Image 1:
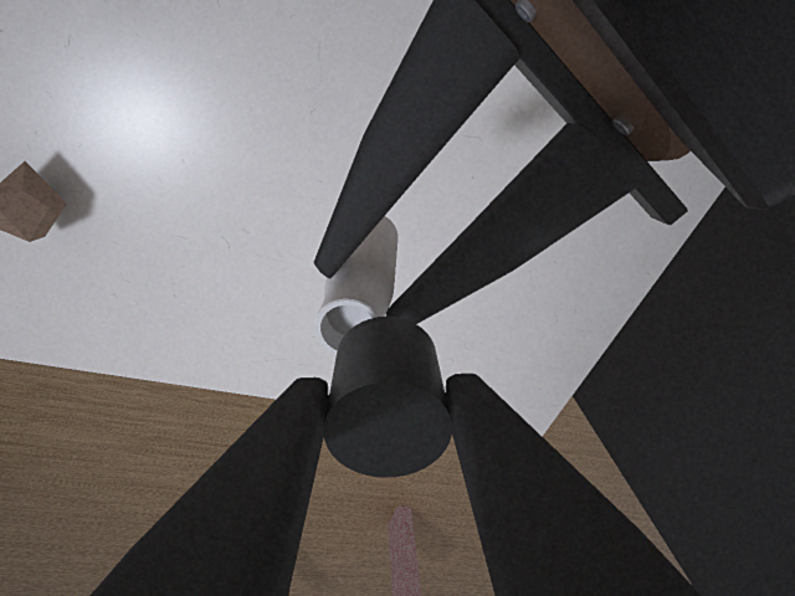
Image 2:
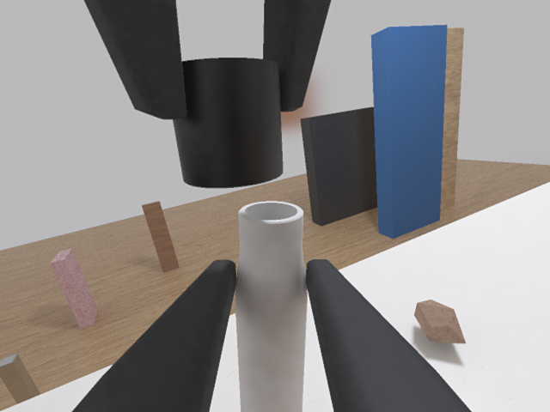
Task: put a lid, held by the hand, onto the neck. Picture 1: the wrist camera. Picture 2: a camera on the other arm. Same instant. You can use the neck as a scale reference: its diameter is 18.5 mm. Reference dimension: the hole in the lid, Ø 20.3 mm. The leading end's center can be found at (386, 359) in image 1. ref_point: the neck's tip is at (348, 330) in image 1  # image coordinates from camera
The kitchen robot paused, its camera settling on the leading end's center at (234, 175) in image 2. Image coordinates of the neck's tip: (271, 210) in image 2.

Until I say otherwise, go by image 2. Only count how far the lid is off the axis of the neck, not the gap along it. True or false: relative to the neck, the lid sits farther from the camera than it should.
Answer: False
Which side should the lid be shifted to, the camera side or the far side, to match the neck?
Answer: The far side, 5.6 mm.
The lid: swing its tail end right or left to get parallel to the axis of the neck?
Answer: right
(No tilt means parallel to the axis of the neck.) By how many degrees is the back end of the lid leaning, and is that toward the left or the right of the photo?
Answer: 3°, toward the left.
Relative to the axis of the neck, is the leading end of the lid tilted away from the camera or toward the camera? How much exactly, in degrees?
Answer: away, 1 deg
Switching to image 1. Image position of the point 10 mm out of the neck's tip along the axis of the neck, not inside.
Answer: (342, 350)
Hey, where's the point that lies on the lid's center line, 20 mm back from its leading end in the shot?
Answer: (387, 418)
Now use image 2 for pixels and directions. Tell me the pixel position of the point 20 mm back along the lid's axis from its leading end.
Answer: (225, 87)
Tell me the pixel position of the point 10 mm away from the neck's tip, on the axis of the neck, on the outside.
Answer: (270, 176)
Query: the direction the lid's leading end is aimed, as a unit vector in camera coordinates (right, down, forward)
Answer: [0.05, 0.94, 0.34]
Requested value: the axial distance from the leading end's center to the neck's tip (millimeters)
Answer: 11.6 mm
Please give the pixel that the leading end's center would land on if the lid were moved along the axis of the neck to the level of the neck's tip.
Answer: (236, 218)
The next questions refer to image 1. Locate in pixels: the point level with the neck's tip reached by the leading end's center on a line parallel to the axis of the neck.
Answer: (388, 334)
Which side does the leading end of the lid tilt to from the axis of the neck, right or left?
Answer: left
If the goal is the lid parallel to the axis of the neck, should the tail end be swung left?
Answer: yes
